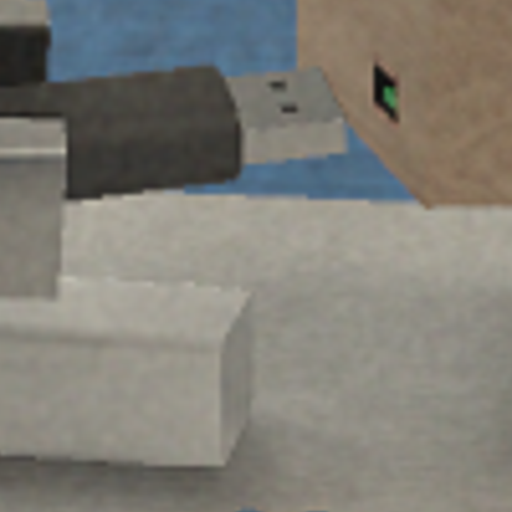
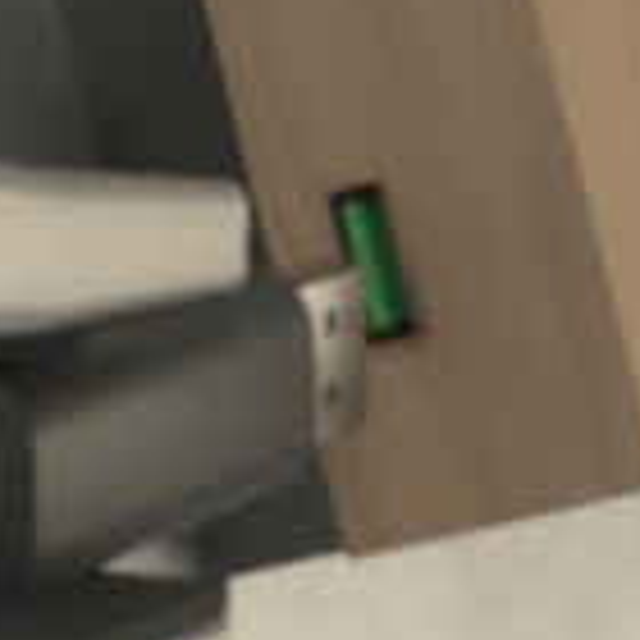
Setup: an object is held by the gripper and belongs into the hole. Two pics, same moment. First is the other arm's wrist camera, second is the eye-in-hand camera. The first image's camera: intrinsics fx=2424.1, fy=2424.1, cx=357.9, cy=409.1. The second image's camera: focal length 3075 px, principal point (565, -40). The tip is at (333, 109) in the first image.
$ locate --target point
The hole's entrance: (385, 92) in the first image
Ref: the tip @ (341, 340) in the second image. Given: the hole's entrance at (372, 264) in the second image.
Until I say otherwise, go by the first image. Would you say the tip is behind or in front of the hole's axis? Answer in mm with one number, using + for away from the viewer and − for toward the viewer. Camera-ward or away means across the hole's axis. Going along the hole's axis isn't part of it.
-4.7
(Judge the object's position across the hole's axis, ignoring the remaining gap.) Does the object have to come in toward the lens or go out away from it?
out
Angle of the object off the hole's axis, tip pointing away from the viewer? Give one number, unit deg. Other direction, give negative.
2
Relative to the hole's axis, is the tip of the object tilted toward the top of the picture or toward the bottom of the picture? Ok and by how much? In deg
up, 6°
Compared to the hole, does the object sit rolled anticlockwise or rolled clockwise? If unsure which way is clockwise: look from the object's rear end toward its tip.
clockwise
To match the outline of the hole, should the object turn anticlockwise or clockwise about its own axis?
anticlockwise
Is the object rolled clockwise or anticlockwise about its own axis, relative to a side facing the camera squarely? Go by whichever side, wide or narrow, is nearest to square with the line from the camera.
clockwise
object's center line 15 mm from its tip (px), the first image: (201, 124)
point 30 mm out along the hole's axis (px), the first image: (121, 94)
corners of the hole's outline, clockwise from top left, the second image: (324, 193), (379, 178), (420, 335), (364, 350)
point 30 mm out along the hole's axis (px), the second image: (189, 304)
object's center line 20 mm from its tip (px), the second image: (199, 397)
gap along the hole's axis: 7.0 mm
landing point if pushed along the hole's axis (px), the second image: (379, 330)
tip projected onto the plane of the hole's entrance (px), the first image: (394, 108)
